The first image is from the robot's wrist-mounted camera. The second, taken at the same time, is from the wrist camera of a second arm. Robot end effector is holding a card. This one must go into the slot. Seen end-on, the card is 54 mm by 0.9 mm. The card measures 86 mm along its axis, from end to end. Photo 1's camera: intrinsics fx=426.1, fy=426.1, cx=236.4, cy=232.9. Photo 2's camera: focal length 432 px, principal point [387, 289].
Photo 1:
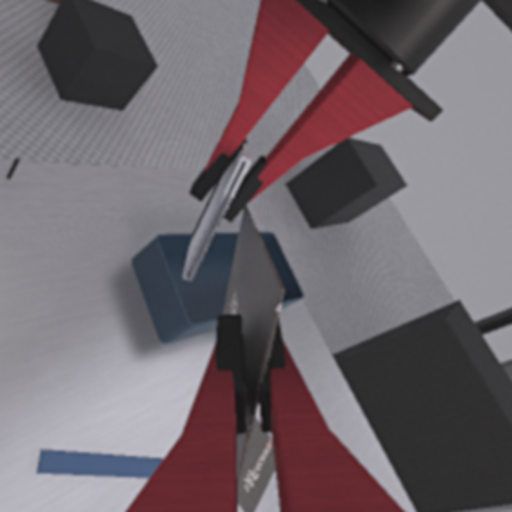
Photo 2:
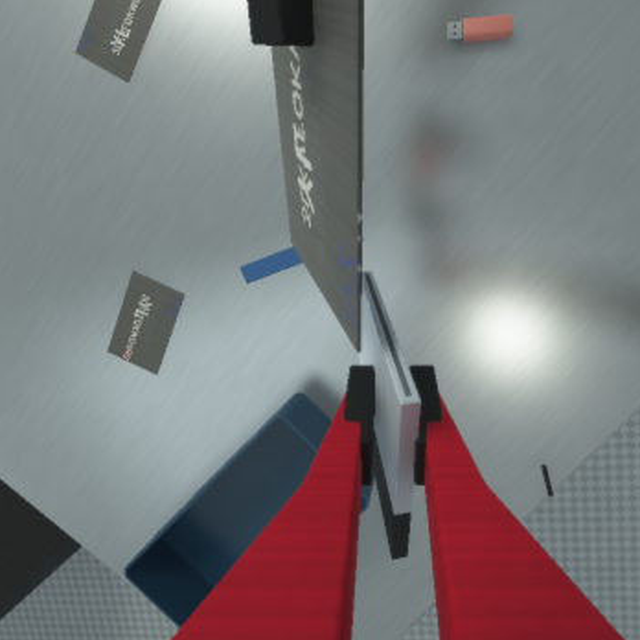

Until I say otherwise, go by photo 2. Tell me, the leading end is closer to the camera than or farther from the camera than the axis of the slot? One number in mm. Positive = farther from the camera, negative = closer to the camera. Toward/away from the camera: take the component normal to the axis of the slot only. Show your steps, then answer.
Photo 2: leading end at [320, 288], slot at [383, 321]
Photo 1: leading end at [232, 268], slot at [215, 222]
Let g be the gap along the axis, d the offset away from photo 2's camera, and s the offset to the right in photo 2
s ≈ -16.2 mm
In photo 2 it looks 8.5 mm out along the axis: 0.83 g + 0.55 d + 0.05 s = 8.5
In photo 1 it looks 18.0 mm out along the axis: 0.34 g + 0.85 d - 0.41 s = 18.0
Solving: g = 3.2 mm, d = 12.1 mm
=> 12.1
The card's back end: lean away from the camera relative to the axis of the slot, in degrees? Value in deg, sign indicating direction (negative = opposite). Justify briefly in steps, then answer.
If it were straight, the card would be seen about 61° from end-on
It's seen about 54° from end-on
Its back end leans 61 - 54 = 7° closer to the camera, so its leading end points farther from the camera
=> -7
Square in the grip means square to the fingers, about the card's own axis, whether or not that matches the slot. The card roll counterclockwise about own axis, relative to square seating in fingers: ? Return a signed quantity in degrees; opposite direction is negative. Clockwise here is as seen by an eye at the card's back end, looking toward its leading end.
-13
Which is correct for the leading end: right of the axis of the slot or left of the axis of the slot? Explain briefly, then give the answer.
Leading end at [320, 288], slot at [383, 321]
Gap along the axis ≈ 3.0 mm
Pushed straight in, it lands at [320, 298]
Its miss has a component of 61.6 px left
Scale that way ≈ 3.81 px/mm
Offset = 61.6 / 3.81 = 16.2 mm
=> left
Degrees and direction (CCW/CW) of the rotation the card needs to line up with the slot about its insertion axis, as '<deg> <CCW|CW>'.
15 CW
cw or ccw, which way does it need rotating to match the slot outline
cw
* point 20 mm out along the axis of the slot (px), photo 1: [212, 240]
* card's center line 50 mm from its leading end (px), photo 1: [242, 325]
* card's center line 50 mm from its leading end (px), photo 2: [308, 88]
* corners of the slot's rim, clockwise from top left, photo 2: [364, 274], [368, 274], [411, 392], [404, 393]
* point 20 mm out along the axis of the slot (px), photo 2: [384, 249]
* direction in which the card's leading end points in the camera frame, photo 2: [-0.04, 0.81, 0.58]
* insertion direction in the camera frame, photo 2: [-0.03, 0.87, 0.49]
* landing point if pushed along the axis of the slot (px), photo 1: [232, 265]
